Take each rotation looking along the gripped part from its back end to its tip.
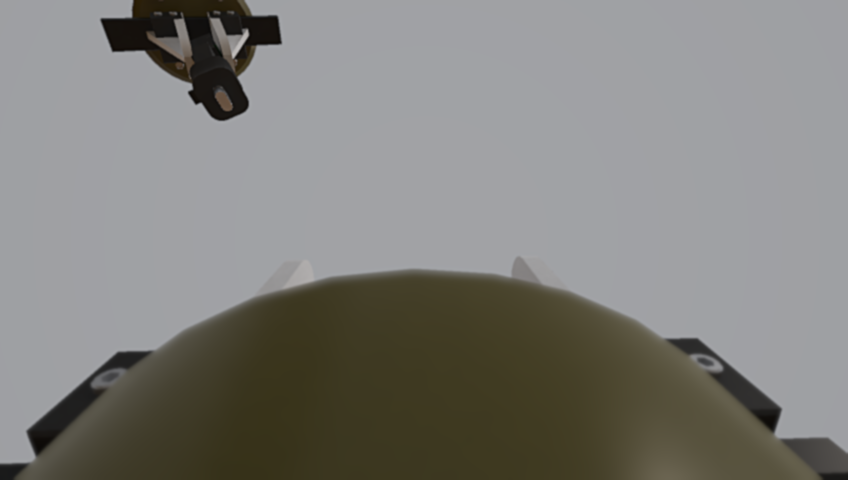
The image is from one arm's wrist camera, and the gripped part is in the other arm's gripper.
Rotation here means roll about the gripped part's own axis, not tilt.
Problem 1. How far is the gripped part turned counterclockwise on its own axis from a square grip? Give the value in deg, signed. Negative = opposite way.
-18
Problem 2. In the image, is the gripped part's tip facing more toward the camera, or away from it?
Toward
